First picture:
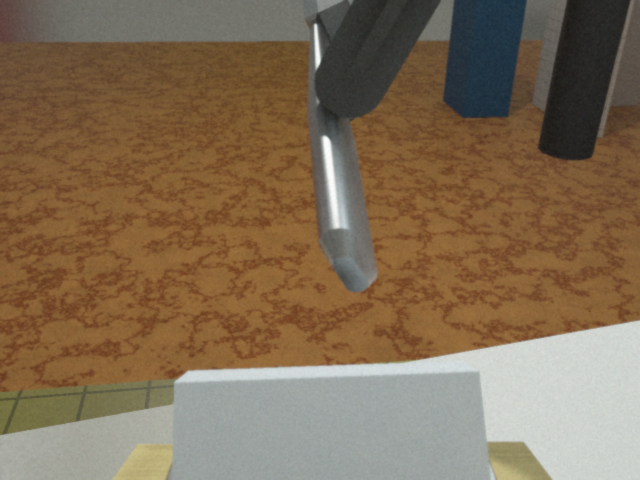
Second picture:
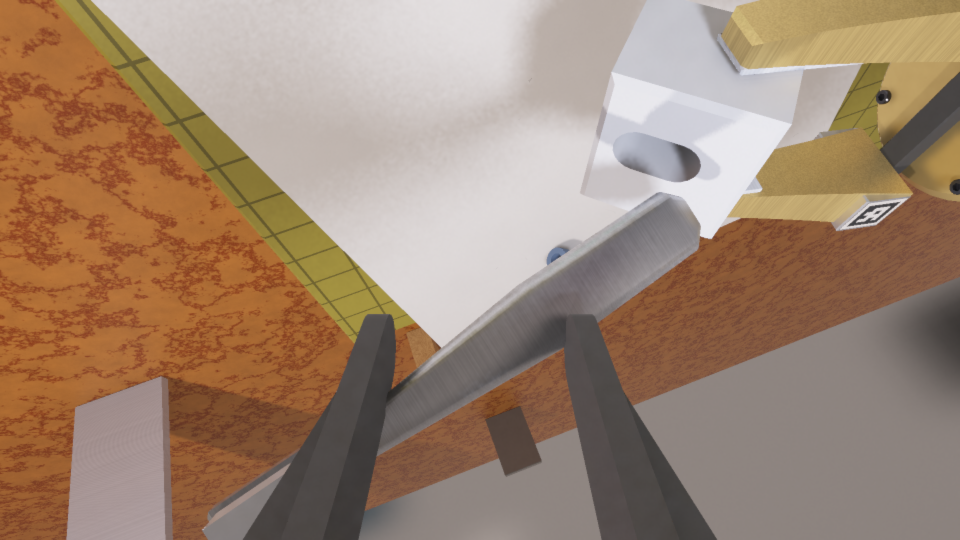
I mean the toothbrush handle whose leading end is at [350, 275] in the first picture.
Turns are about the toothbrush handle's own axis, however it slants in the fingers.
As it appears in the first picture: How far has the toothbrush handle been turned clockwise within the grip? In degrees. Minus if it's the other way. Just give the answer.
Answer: -24

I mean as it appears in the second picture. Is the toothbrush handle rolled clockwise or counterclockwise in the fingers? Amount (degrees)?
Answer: clockwise, 24 deg

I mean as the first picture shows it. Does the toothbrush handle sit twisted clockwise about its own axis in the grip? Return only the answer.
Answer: no

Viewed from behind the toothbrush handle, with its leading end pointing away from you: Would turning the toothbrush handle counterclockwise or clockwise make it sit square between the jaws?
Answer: counterclockwise

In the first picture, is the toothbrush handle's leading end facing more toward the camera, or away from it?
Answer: toward
